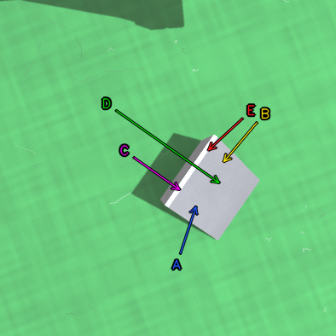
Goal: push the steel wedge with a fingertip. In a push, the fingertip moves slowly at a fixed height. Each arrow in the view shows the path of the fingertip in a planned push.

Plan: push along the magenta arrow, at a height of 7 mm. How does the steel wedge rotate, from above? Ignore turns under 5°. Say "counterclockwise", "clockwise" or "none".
counterclockwise
